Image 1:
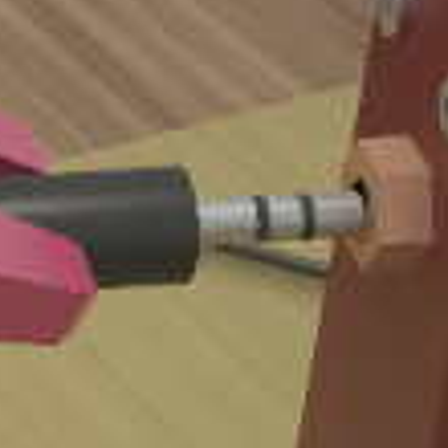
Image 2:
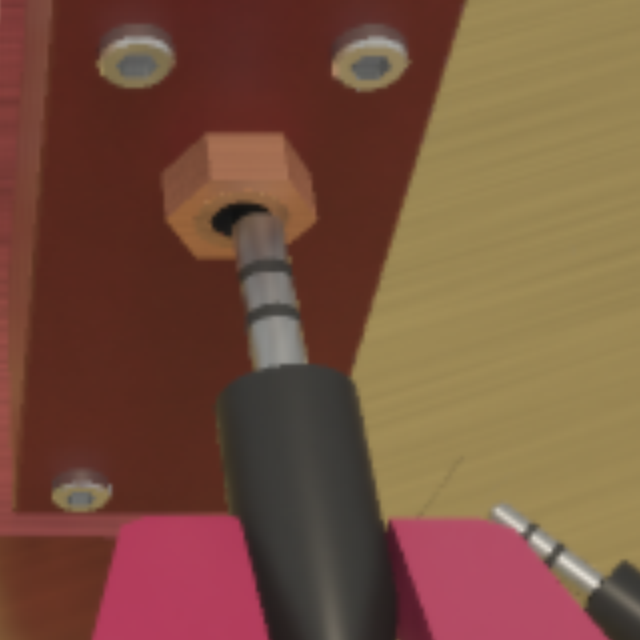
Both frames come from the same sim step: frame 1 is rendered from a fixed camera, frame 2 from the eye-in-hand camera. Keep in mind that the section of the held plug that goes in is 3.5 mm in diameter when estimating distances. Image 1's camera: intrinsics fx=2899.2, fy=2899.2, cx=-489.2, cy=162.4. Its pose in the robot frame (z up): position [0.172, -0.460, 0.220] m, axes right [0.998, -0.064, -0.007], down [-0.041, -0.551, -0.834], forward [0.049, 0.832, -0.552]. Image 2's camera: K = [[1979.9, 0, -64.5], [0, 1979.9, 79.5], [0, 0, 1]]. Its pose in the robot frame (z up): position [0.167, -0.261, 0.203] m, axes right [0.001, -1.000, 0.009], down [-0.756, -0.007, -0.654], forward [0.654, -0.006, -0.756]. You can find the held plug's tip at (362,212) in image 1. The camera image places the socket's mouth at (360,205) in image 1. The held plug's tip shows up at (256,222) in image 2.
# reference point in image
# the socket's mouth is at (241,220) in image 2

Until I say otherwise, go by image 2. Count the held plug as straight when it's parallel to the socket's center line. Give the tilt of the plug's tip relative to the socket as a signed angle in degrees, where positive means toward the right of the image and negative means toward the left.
-2°
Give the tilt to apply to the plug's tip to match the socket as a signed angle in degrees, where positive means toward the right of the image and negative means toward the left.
+2°
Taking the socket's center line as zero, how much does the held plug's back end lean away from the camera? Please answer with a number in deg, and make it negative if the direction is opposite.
+1
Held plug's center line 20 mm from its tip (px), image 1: (103,229)
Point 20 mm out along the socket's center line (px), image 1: (100,216)
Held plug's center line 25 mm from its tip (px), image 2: (312,563)
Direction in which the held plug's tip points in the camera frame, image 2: [-0.03, -0.76, 0.65]
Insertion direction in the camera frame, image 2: [0.00, -0.76, 0.65]
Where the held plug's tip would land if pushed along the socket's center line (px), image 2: (256,220)
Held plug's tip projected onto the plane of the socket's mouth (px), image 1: (364,212)
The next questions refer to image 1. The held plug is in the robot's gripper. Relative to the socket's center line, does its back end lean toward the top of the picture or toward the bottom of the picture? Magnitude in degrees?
Down, 1°
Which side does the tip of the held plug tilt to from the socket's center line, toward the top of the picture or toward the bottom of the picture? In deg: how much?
Up, 1°
